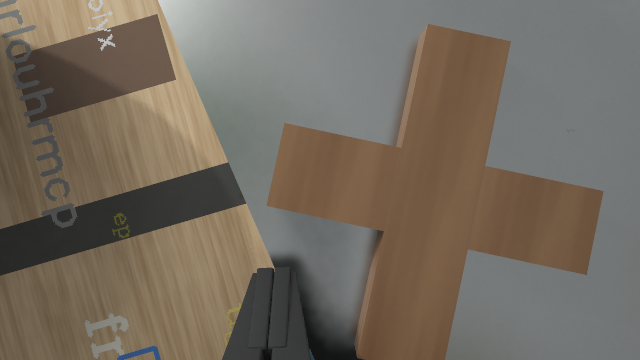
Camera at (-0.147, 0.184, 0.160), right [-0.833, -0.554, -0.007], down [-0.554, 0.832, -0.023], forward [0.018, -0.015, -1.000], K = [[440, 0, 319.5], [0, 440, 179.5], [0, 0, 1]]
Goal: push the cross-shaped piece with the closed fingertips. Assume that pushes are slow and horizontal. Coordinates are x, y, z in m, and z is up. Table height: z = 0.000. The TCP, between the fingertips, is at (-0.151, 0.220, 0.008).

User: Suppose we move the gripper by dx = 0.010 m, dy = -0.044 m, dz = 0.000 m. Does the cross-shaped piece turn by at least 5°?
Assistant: Yes.

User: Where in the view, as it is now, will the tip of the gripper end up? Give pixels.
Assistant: (322, 160)

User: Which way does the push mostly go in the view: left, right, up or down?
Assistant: up

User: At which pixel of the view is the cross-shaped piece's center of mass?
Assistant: (429, 198)
